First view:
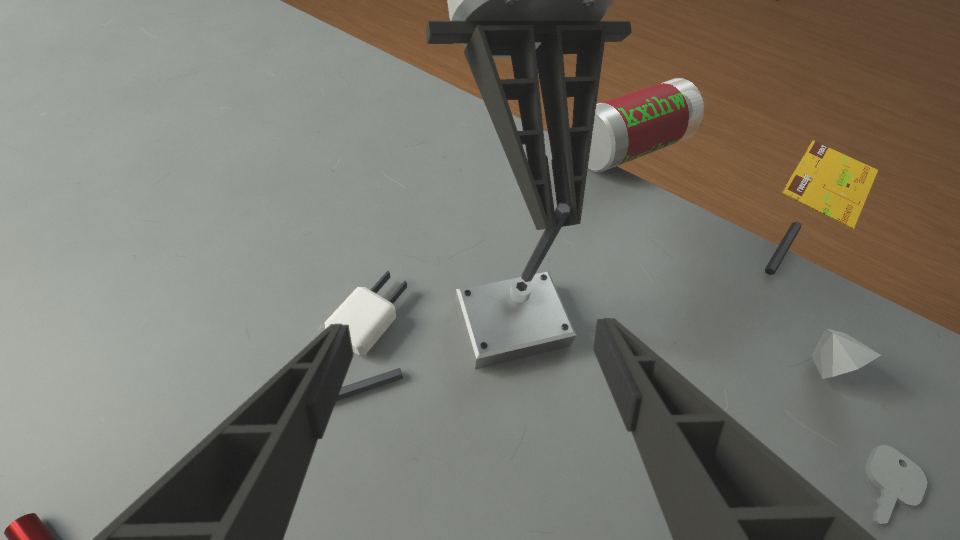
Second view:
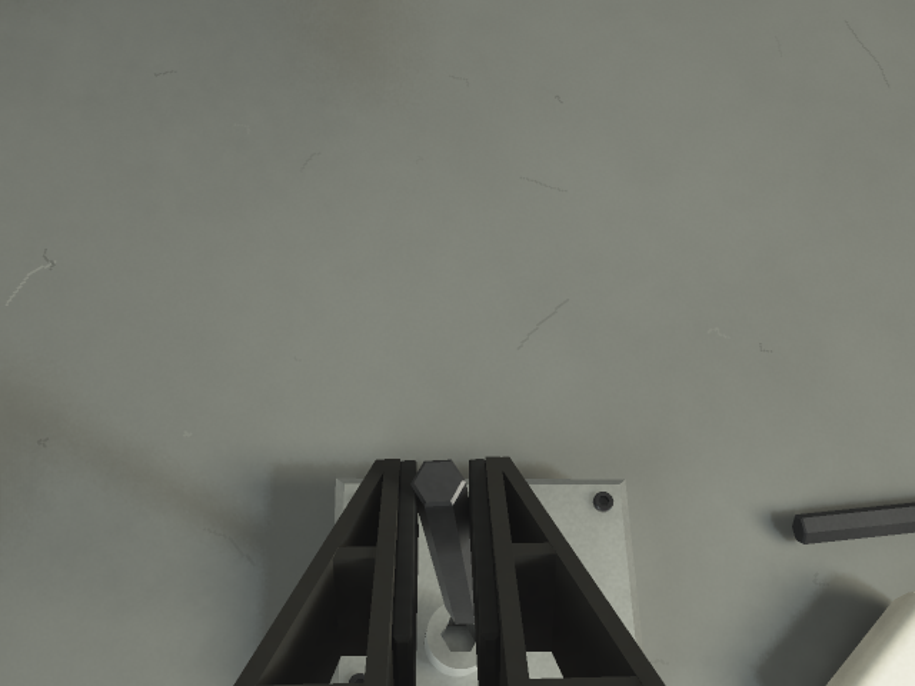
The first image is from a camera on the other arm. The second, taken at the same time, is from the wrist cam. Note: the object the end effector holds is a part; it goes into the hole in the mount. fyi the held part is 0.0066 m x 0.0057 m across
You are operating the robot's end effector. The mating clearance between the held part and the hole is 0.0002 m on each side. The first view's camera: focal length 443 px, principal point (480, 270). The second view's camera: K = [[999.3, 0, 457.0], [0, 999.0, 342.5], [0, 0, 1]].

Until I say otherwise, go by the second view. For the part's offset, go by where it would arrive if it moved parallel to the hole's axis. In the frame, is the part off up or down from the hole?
up

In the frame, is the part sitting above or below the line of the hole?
Above

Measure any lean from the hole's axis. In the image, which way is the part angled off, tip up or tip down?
Tip down

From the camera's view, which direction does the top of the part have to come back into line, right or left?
Right

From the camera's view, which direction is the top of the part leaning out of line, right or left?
Left

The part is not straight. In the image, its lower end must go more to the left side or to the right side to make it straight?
left
